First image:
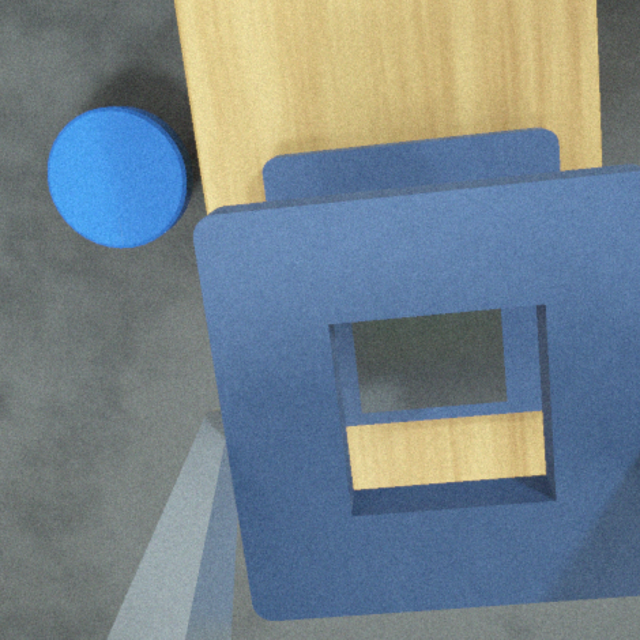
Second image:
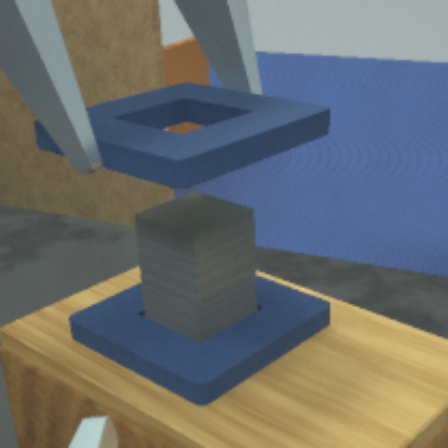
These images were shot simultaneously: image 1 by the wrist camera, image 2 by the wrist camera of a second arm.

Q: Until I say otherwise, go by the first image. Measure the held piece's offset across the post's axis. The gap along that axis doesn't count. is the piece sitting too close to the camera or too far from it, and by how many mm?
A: too far from the camera, 1 mm
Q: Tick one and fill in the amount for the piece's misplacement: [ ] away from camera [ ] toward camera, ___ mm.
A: Away from camera, 1 mm
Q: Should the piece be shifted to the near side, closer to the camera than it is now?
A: Yes
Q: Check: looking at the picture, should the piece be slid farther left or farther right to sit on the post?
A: Farther left
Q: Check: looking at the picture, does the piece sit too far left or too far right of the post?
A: Too far right
